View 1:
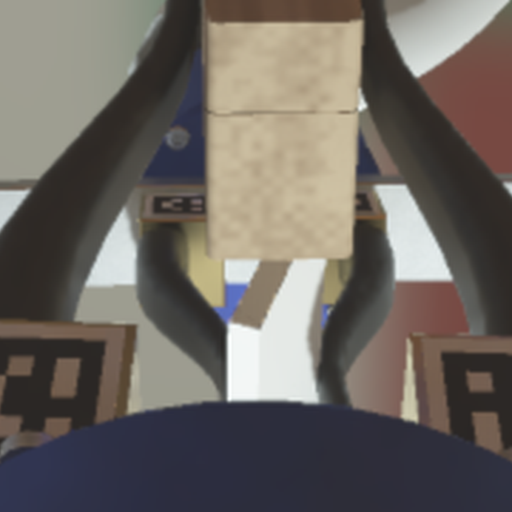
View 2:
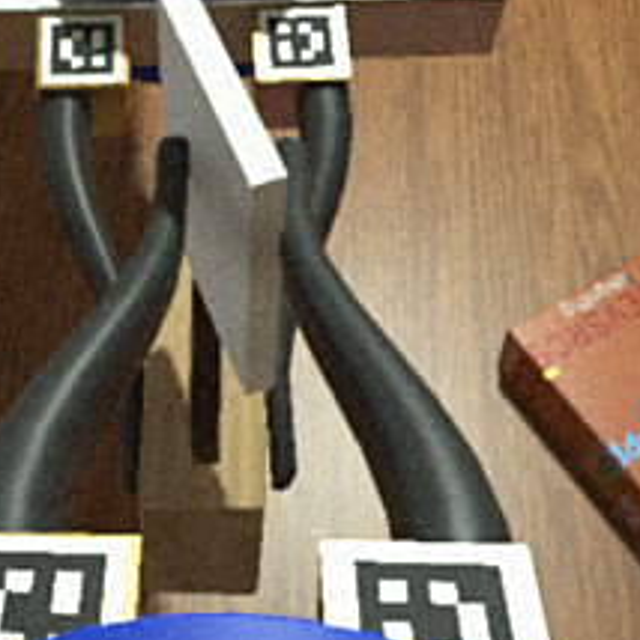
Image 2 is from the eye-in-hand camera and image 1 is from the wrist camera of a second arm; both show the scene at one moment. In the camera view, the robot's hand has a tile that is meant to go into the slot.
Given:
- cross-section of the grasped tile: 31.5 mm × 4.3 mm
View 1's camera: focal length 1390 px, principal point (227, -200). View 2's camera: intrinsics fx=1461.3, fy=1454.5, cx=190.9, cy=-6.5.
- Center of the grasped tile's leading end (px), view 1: (282, 248)
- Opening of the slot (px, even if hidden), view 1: (269, 149)
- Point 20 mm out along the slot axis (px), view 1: (267, 265)
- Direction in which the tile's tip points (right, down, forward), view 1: [0.01, -0.92, -0.38]
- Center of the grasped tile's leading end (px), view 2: (218, 297)
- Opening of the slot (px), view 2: (205, 362)
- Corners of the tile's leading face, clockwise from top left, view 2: (167, 215), (194, 206), (274, 387), (245, 397)
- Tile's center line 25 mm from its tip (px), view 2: (218, 201)
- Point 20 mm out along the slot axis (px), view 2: (205, 295)
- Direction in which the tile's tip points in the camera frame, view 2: [0.02, 0.66, 0.75]
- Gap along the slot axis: 15.1 mm
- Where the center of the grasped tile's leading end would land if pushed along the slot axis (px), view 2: (217, 347)
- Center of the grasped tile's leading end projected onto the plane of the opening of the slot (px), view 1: (284, 160)
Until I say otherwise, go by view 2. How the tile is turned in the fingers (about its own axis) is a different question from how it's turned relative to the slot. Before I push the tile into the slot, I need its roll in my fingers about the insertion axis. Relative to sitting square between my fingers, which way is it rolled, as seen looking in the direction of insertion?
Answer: Counterclockwise
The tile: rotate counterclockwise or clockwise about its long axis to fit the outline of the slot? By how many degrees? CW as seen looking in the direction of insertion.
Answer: 22° clockwise
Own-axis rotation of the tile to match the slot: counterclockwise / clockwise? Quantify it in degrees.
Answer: 22° clockwise
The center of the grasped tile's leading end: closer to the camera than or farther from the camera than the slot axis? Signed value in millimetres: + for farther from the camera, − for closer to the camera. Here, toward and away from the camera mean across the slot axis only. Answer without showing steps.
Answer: 2.5
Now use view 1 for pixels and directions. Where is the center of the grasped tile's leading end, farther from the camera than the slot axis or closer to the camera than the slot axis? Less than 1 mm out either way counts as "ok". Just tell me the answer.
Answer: Closer
